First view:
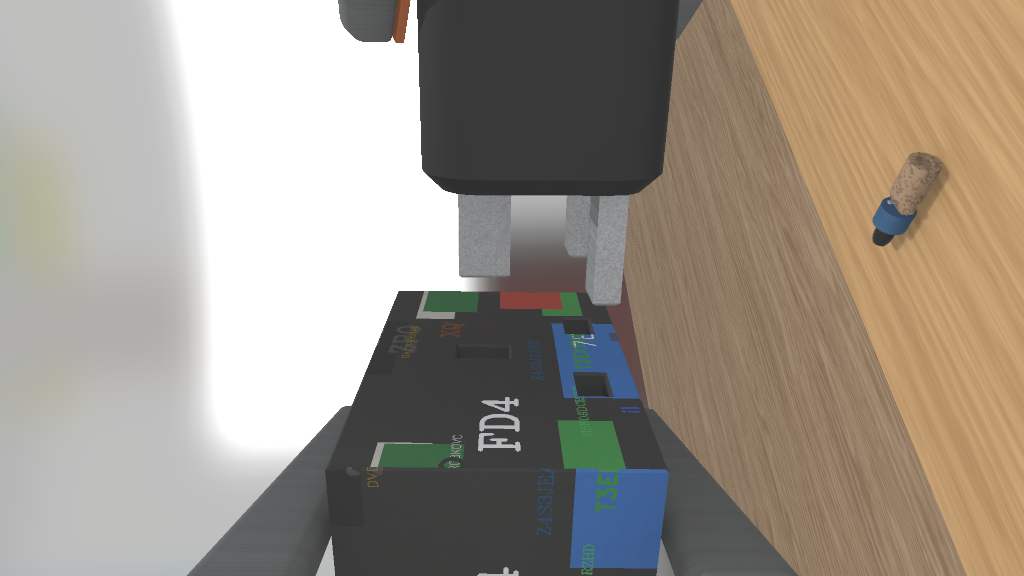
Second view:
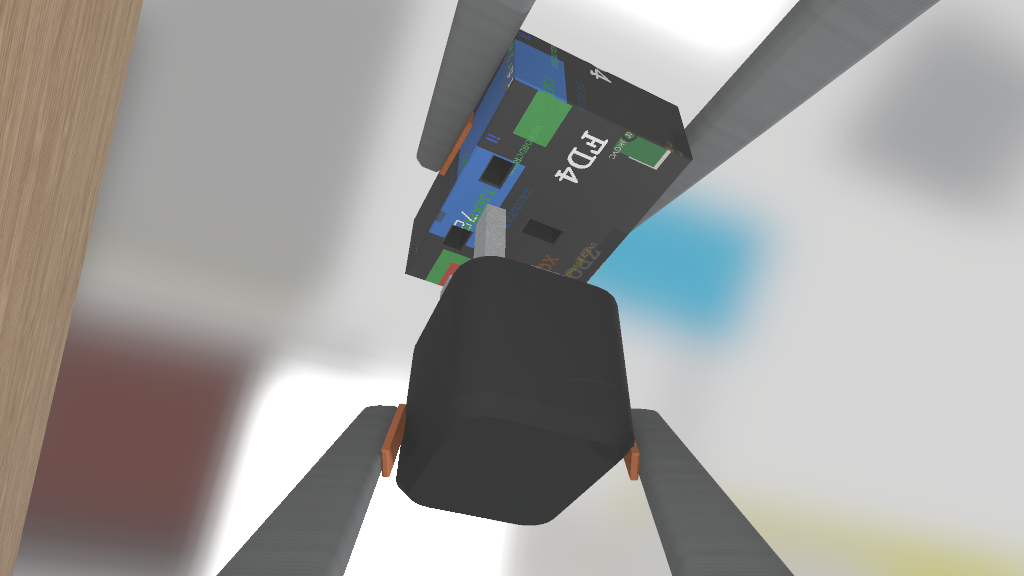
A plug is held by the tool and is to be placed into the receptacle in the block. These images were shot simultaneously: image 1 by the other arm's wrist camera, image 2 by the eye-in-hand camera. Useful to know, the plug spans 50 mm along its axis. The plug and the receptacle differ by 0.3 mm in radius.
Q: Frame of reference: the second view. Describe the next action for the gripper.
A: Turn the plug 3 degrees clockwise, as seen from its rear end. Then guide it straight in.
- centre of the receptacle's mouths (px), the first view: [528, 351]
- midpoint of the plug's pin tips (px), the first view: [530, 273]
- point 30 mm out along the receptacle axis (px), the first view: [533, 174]
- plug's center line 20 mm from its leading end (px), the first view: [534, 148]
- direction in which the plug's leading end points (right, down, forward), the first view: [-0.02, 0.93, 0.35]
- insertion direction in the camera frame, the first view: [-0.02, 0.93, 0.35]
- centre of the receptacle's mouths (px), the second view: [513, 221]
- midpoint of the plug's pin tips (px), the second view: [512, 264]
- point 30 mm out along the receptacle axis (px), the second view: [511, 322]
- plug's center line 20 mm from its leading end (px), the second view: [511, 337]
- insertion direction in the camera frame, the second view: [0.01, -0.74, 0.68]
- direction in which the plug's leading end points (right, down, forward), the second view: [0.01, -0.73, 0.68]
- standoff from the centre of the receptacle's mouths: 14 mm
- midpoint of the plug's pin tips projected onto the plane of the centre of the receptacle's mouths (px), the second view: [513, 221]
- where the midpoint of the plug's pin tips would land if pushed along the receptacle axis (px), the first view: [528, 351]
